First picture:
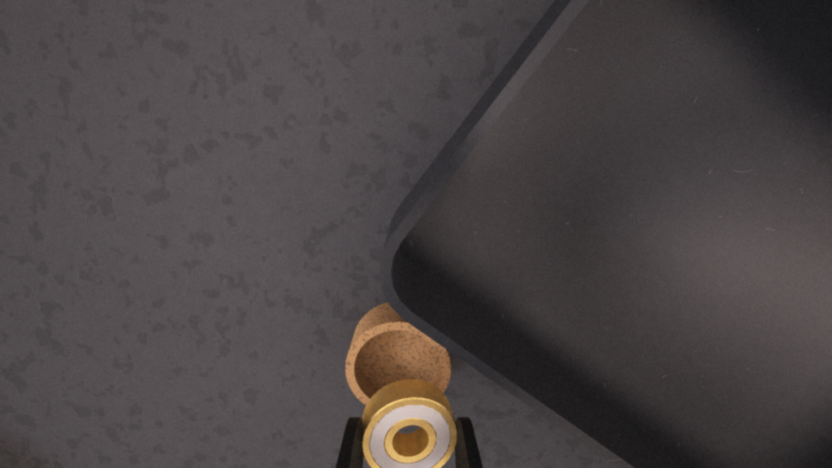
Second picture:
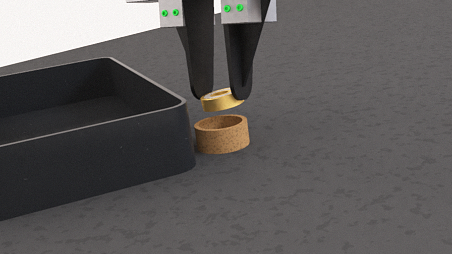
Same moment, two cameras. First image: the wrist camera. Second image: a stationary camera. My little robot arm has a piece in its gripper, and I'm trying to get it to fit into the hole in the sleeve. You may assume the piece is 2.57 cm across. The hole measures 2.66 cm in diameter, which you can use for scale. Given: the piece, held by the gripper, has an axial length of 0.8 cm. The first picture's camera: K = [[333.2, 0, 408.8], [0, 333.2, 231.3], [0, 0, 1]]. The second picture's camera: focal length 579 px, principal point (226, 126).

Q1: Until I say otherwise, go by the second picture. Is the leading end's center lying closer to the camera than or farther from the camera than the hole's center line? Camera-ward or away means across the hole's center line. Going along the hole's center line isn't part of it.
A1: farther
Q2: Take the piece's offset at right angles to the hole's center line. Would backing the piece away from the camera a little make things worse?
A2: Yes
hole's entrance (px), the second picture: (220, 122)
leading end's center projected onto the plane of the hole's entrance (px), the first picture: (407, 400)
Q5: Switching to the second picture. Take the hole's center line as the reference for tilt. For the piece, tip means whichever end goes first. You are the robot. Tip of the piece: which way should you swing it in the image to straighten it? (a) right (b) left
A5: b
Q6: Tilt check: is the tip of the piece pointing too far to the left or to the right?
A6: right
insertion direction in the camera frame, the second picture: [0.13, 0.95, 0.29]
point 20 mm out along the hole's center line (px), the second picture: (216, 90)
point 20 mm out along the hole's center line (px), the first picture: (395, 421)
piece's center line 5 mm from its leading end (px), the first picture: (409, 432)
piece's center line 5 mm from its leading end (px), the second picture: (221, 97)
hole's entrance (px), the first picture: (398, 370)
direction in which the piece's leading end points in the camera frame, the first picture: [-0.12, -0.20, 0.97]
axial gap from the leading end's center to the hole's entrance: 7.5 mm
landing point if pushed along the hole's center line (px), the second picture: (225, 116)
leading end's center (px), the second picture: (223, 105)
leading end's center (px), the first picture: (407, 419)
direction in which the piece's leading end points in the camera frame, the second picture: [0.24, 0.94, 0.24]
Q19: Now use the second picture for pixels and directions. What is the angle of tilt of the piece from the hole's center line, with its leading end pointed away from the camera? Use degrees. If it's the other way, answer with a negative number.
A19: -3
